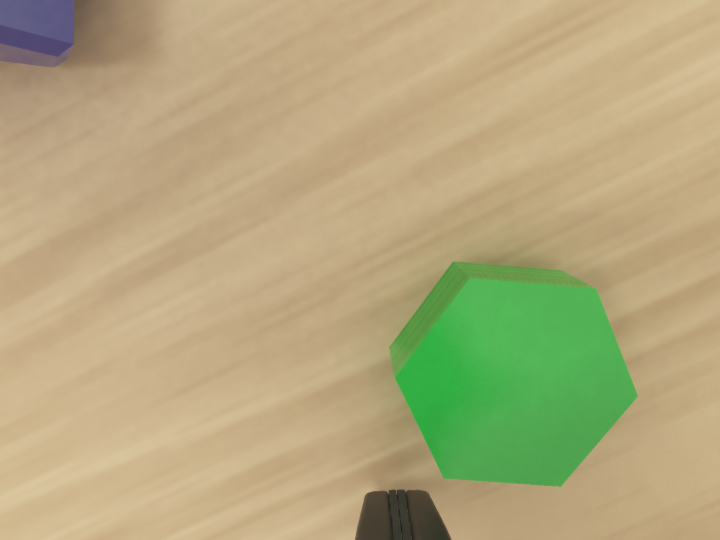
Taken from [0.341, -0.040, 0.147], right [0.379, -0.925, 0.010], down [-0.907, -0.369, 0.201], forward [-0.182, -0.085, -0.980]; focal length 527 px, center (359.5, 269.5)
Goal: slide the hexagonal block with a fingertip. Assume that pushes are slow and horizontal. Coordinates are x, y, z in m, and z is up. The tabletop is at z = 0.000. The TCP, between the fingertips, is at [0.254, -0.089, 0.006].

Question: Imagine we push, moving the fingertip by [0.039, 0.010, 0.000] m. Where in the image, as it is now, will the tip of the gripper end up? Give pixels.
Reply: [416, 372]

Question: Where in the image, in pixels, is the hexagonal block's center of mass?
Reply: [504, 370]

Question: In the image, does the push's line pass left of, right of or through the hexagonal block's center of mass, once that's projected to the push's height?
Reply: Left of it

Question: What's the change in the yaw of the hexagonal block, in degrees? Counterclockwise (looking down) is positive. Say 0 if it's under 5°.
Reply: -24

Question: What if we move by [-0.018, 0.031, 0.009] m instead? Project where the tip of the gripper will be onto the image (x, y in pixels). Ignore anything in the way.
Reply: [274, 529]

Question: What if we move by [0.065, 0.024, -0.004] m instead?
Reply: [409, 267]
